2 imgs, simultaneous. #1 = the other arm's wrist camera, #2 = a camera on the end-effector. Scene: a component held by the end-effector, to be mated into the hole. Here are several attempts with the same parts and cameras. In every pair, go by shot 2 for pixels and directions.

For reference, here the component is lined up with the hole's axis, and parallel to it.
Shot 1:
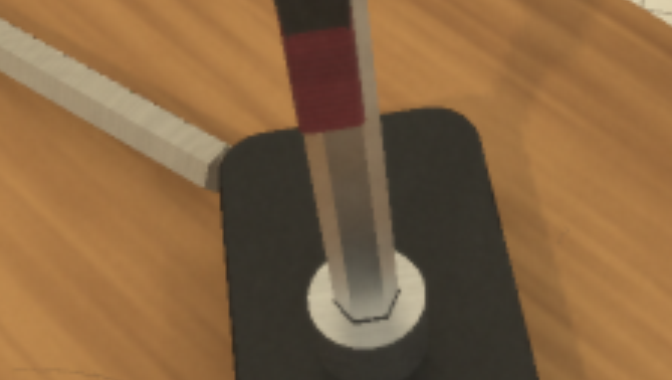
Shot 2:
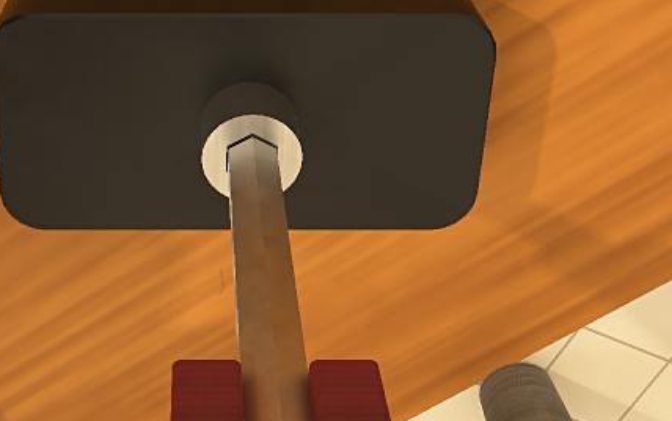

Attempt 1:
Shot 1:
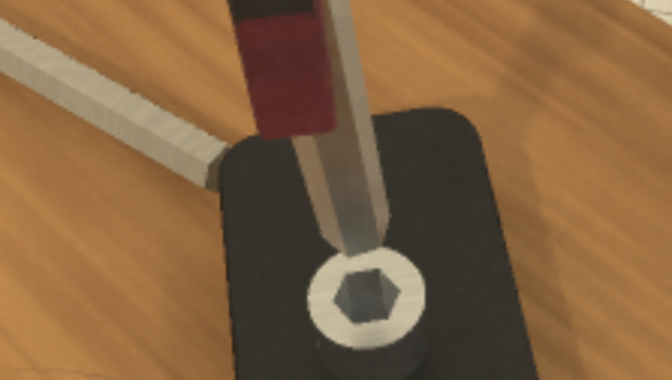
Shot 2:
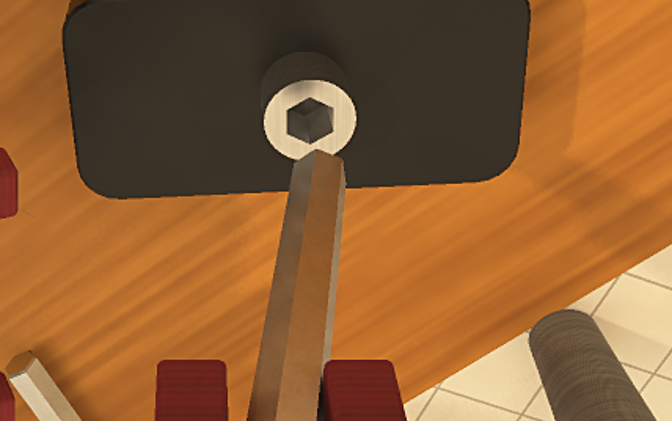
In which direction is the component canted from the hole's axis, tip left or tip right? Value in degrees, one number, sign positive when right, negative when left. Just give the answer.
9

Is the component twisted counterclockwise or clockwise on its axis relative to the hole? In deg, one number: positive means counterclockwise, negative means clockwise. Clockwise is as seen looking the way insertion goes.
8

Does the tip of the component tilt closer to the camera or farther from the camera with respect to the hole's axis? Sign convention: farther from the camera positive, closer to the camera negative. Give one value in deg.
4
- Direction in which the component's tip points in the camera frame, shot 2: [0.17, -0.40, 0.90]
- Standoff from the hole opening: 18.5 mm

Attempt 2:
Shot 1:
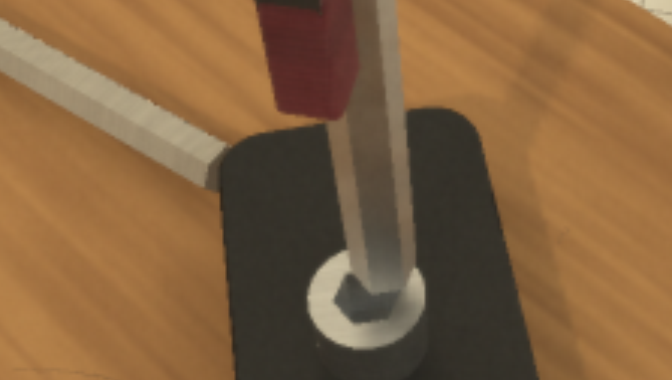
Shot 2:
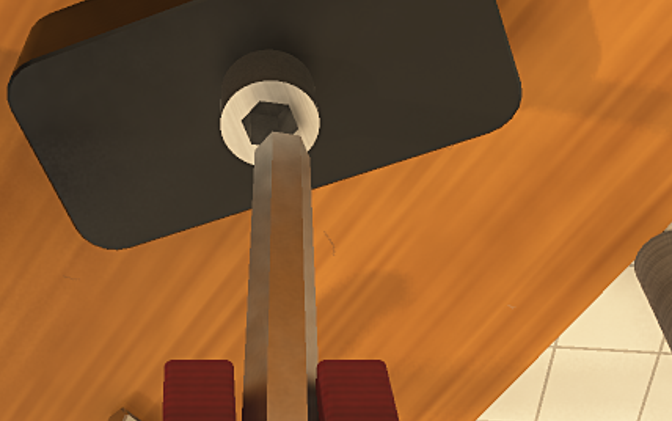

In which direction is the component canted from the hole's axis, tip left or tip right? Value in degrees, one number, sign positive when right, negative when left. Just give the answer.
3

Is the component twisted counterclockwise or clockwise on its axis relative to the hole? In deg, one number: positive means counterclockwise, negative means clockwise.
0

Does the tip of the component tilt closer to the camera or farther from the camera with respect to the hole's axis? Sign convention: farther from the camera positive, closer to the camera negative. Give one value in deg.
-1
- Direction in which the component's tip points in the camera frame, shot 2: [0.08, -0.45, 0.89]
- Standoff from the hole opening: 5.3 mm

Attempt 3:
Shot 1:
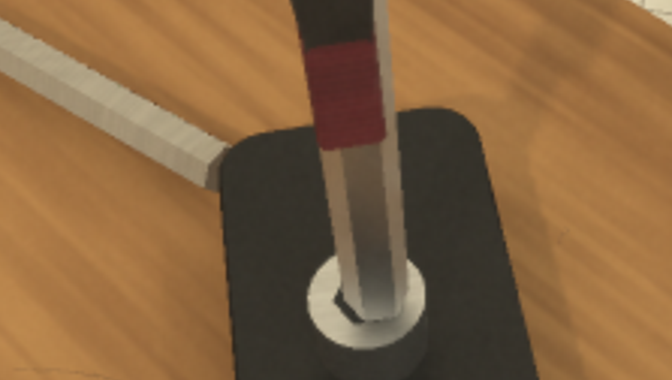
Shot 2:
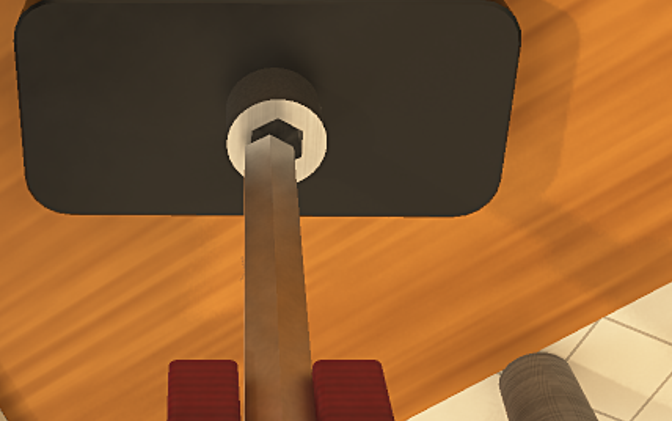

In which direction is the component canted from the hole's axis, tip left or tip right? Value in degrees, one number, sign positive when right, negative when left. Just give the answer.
2

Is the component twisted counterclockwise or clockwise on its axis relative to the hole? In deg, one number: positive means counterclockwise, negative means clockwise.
0

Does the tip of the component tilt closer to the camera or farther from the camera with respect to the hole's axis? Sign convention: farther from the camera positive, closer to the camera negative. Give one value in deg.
0
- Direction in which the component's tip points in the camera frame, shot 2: [0.04, -0.44, 0.90]
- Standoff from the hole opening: 2.0 mm

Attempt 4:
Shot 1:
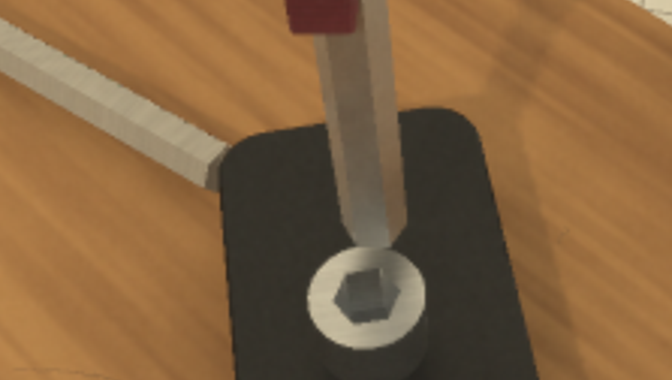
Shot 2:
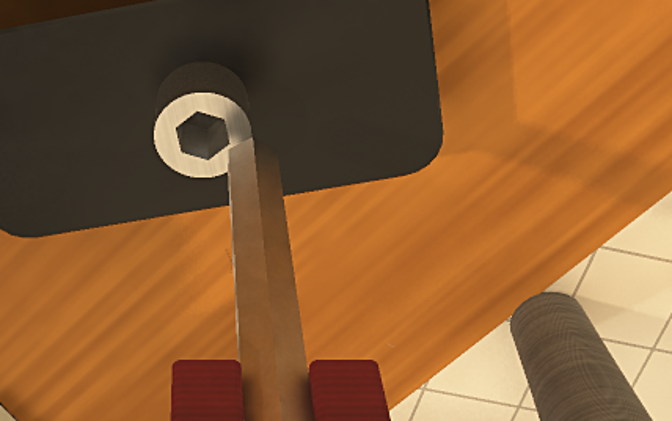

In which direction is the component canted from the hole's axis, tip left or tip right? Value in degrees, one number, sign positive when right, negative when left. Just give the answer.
0

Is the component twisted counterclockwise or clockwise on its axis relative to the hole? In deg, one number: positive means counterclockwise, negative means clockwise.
-11

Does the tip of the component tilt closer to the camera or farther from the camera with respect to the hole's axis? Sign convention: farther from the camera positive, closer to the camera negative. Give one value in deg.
0
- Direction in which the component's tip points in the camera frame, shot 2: [0.00, -0.43, 0.90]
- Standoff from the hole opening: 6.2 mm

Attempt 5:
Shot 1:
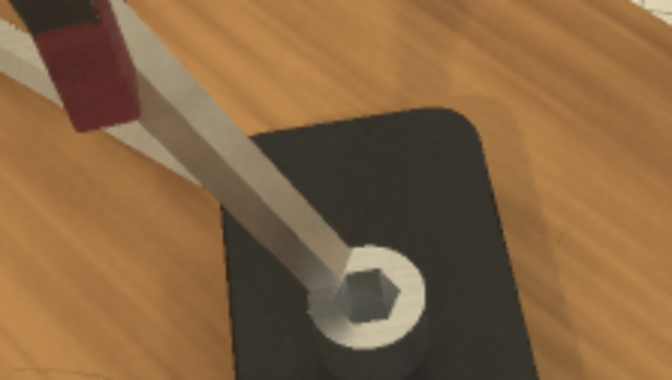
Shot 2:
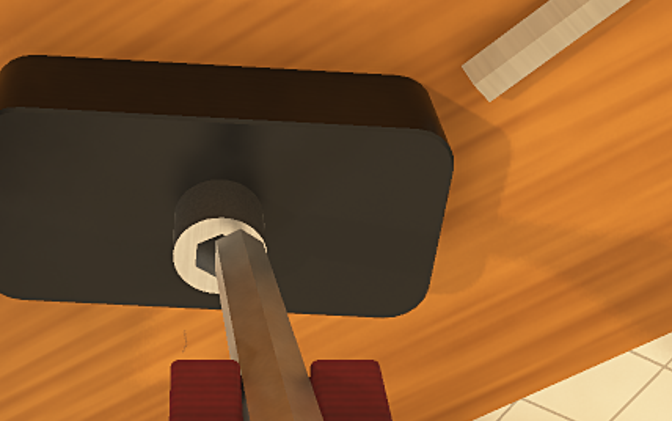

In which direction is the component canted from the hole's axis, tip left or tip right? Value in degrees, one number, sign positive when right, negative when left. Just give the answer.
-3

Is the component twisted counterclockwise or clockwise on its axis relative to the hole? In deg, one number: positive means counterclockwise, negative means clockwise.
0

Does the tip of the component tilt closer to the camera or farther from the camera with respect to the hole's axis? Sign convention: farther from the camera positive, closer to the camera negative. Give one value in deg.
20
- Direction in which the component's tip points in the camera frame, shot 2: [-0.03, -0.13, 0.99]
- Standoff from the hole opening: 6.1 mm
